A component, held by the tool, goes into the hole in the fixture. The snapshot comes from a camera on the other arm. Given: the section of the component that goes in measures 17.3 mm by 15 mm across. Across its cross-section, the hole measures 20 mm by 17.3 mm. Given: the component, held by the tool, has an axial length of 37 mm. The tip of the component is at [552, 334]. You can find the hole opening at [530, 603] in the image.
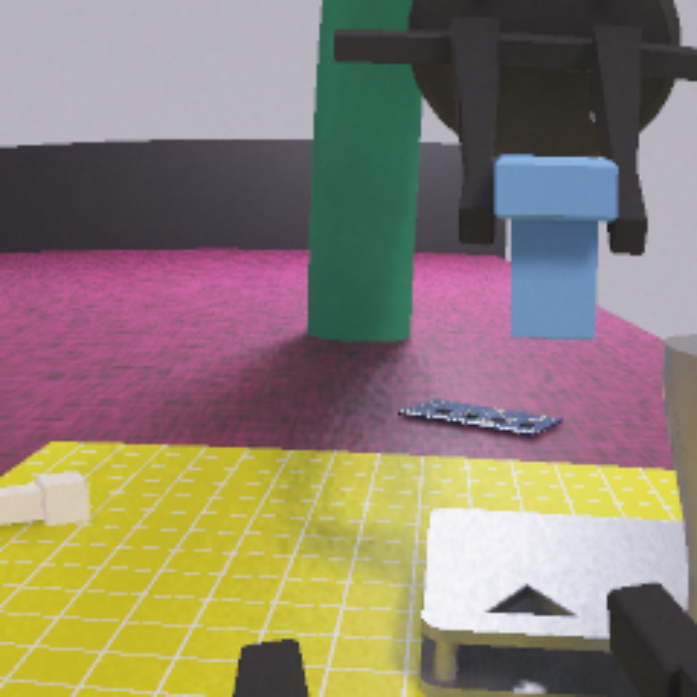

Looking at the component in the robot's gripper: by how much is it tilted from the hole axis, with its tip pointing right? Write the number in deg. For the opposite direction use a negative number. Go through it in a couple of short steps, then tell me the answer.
Tip at [552, 334]
30 mm back along its center line: [554, 190]
If it were straight, that would be at [560, 190]
The difference has a component of 6.0 px left
At about 4.93 px/mm, that's 6.0 / 4.93 = 1.2 mm
Its top leans asin(1.2 / 30) = 2° that way, so its tip points right
Answer: 2
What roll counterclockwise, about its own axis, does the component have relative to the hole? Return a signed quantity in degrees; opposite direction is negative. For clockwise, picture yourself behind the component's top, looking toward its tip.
-3
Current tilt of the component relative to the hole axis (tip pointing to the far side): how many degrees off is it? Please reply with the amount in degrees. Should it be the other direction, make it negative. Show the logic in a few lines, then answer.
If it were straight, the component would be seen about 83° from end-on
It's seen about 78° from end-on
Its top leans 83 - 78 = 5° to the near side, so its tip points to the far side
Answer: 5
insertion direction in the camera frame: [-0.03, 0.94, 0.34]
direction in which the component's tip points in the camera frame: [0.03, 0.92, 0.40]
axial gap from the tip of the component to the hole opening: 59.2 mm
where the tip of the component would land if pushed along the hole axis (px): [530, 598]
